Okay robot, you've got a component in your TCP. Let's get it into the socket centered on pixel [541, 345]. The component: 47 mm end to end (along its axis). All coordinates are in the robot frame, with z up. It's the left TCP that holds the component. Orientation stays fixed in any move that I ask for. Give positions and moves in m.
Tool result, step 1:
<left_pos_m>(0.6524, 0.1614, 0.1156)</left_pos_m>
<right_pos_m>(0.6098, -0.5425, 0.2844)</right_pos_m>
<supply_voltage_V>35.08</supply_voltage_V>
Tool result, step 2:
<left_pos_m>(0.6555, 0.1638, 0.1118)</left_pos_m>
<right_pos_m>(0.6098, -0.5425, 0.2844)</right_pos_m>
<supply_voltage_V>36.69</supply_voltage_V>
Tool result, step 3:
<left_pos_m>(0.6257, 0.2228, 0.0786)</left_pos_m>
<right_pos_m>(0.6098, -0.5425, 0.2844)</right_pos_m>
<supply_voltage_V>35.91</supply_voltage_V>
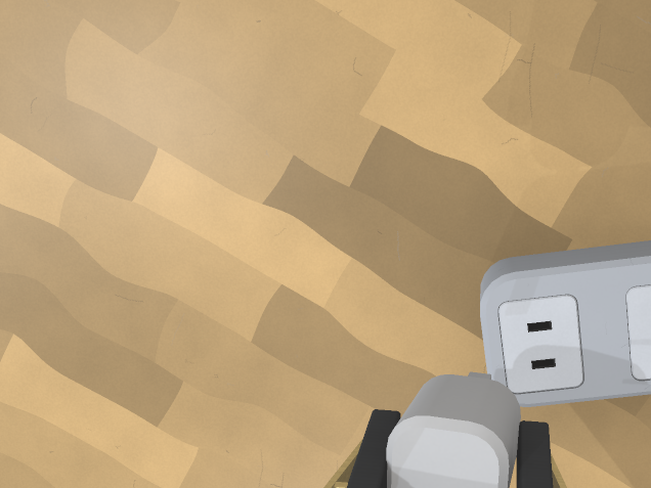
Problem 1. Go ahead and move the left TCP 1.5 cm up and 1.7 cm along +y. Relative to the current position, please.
(0.0000, 0.0170, 0.0150)
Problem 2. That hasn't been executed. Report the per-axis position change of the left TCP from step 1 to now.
(-0.0267, 0.0614, -0.0370)
